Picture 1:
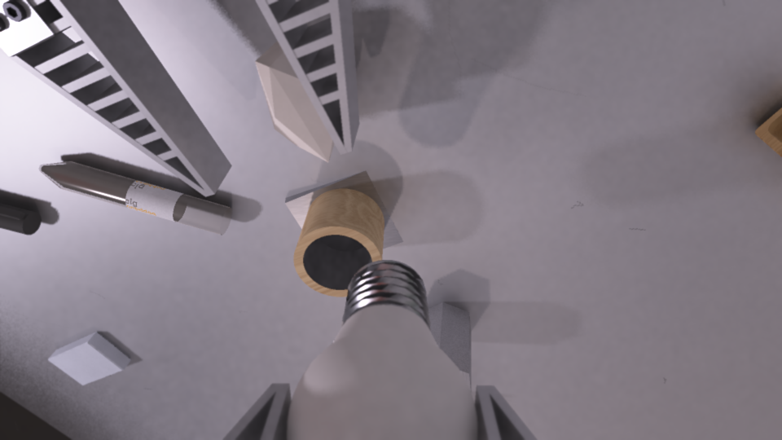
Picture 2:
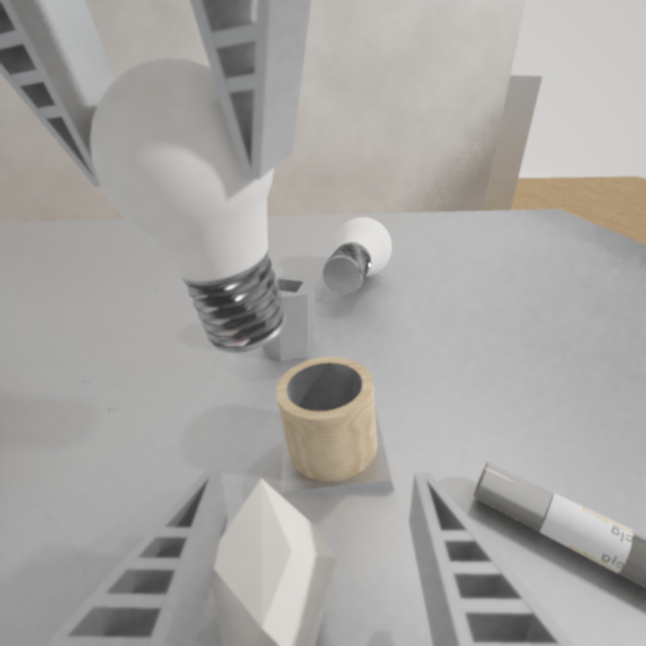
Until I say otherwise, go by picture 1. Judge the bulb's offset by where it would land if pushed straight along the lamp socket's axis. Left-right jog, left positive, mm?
18.4 mm

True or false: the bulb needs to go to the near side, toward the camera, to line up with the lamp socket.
False

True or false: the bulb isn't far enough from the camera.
True

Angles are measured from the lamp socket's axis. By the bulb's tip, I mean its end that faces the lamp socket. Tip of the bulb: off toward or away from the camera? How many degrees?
Away, 8°

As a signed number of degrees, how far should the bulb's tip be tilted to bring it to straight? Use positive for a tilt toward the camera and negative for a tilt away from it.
+8°
